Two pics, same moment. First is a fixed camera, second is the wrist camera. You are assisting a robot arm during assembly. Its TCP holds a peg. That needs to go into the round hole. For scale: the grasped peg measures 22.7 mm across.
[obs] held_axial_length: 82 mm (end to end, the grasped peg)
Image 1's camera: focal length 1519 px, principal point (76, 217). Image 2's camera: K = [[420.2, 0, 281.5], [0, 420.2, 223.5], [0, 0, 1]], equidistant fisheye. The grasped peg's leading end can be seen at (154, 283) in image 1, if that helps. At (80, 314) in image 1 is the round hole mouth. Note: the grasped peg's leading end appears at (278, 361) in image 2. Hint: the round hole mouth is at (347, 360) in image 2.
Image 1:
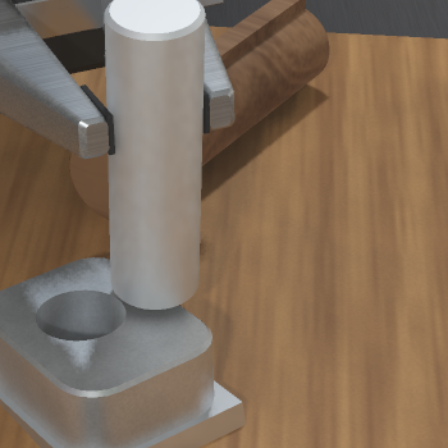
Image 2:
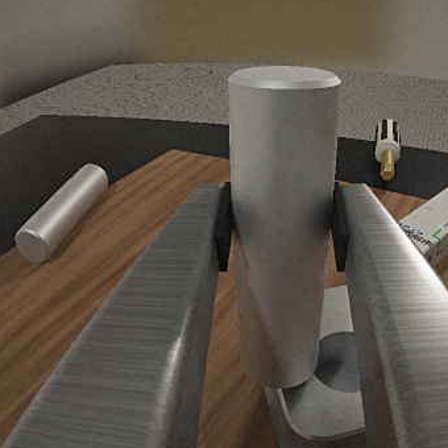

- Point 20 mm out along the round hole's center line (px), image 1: (75, 247)
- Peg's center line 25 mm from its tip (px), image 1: (154, 207)
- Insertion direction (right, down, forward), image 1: [0.07, 0.86, 0.50]
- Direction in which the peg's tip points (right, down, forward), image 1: [0.03, 0.78, 0.62]
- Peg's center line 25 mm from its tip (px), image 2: (280, 297)
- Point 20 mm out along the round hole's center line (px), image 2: (356, 320)
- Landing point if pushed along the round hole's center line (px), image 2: (278, 366)
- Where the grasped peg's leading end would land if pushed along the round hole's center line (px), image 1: (155, 292)
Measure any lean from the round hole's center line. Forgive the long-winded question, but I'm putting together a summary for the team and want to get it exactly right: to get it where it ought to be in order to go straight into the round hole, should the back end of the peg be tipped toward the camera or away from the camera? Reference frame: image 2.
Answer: Toward
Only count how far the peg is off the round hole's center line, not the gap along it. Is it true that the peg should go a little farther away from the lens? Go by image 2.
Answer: Yes
